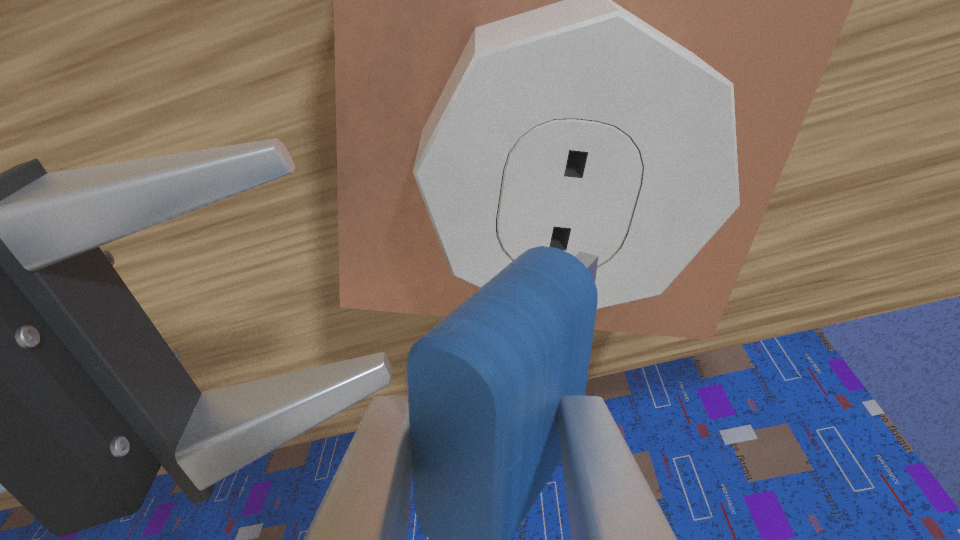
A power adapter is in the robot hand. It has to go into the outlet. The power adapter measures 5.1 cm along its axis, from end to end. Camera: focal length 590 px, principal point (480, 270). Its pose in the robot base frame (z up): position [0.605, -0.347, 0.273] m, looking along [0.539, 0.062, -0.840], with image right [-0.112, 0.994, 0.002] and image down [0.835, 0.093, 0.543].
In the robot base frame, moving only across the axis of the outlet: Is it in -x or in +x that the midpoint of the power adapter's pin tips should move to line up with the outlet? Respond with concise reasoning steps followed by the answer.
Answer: Move right ≈ 3.0 mm, along [-0.40, 0.91, 0.00]
Move away from the camera ≈ -5.7 mm, along [0.91, 0.40, 0.00]
x: 3.0 × -0.4 + -5.7 × 0.91 = -6.4 mm
Final answer: -x
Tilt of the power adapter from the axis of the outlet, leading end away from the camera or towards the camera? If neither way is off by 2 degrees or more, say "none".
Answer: Away
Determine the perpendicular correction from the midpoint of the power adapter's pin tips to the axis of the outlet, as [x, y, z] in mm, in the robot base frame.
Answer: [-6.4, 0.5, 0.0]
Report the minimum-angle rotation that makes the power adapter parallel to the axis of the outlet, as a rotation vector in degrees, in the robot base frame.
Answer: [-32, 0, 0]
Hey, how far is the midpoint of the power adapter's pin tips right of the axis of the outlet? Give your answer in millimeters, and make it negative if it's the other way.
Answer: -3.0
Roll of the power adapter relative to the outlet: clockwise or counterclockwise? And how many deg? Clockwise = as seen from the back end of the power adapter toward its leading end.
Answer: Counterclockwise, 6 degrees
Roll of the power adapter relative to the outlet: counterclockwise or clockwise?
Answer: Counterclockwise
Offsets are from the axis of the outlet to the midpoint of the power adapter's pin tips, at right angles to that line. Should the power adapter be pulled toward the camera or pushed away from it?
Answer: pulled
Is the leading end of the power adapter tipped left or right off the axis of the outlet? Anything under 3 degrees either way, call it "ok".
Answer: Right
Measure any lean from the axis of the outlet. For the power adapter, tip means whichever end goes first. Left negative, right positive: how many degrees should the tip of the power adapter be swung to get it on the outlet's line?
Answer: -29°
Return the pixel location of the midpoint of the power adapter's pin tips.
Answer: (583, 310)
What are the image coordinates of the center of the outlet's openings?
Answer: (567, 203)
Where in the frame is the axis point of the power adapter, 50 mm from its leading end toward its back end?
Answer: (454, 463)
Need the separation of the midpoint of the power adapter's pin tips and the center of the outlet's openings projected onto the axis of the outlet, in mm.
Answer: 39.2 mm
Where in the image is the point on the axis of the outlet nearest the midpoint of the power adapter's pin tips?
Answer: (591, 286)
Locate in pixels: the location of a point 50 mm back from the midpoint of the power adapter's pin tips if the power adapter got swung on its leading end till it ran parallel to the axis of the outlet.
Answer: (634, 519)
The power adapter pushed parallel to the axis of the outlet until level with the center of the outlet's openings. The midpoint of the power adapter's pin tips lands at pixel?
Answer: (561, 224)
